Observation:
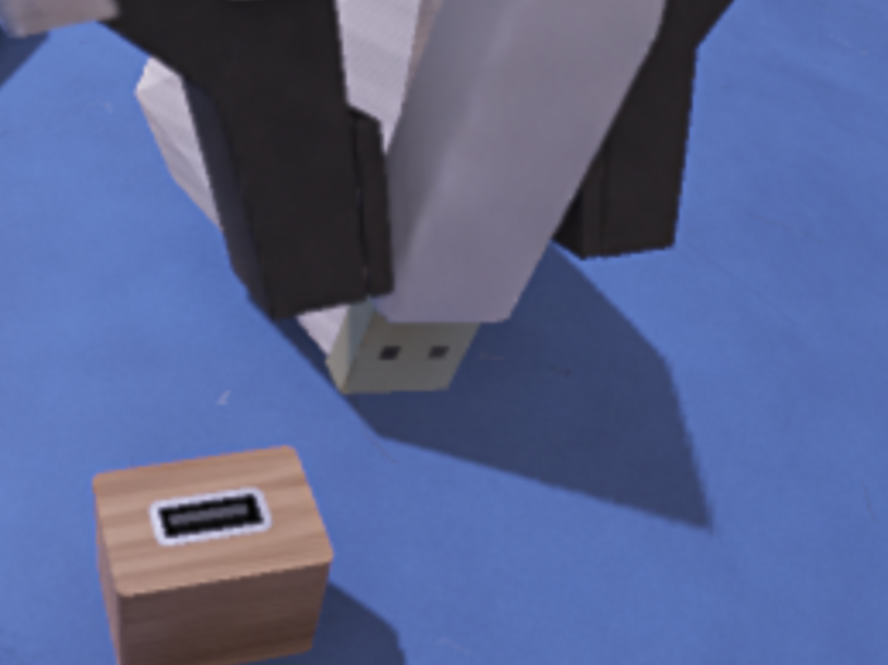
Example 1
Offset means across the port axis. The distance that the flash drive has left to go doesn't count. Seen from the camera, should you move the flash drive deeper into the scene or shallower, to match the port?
Deeper
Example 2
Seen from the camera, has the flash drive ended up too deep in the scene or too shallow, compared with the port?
Too shallow
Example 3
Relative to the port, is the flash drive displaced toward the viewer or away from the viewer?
Toward the viewer
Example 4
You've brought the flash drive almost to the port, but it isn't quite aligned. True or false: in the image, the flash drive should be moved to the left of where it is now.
True
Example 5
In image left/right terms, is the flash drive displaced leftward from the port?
No
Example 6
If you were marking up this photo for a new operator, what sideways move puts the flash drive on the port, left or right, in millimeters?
Left, 16.6 mm
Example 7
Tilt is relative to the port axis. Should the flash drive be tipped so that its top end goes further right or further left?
left
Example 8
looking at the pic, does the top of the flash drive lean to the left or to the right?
right
